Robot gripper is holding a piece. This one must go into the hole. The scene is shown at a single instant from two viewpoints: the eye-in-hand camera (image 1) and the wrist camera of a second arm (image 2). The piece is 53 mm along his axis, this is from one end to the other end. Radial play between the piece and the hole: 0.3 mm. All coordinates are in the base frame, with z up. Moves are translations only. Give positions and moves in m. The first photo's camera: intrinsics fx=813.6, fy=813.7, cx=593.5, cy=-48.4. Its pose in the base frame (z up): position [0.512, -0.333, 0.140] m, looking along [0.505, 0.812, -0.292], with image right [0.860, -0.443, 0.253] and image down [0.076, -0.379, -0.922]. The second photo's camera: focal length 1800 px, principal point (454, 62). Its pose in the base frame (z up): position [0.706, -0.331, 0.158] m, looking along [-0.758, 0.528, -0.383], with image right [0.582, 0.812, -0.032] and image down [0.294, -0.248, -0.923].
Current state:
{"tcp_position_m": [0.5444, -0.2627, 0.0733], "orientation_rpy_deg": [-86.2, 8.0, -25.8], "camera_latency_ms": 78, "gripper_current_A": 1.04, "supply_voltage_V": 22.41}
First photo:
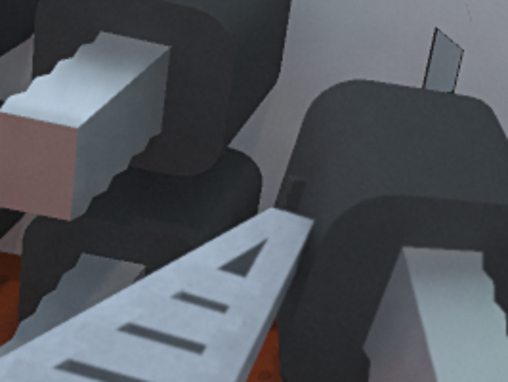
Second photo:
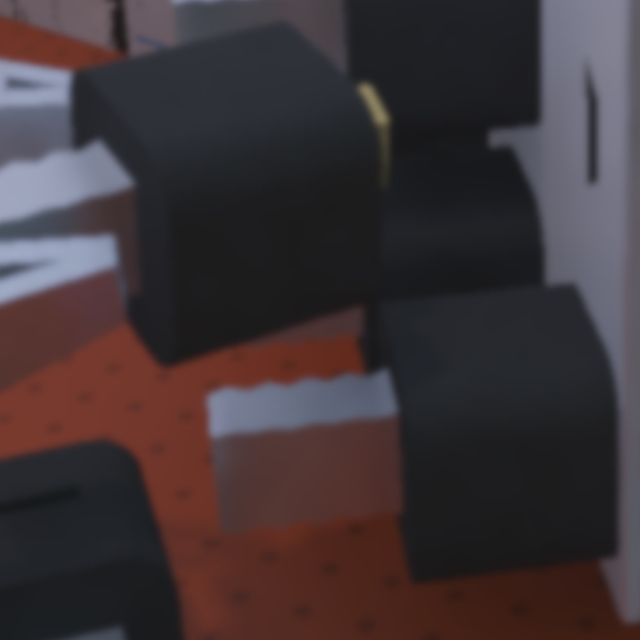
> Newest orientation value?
[-86.2, 8.0, -25.8]
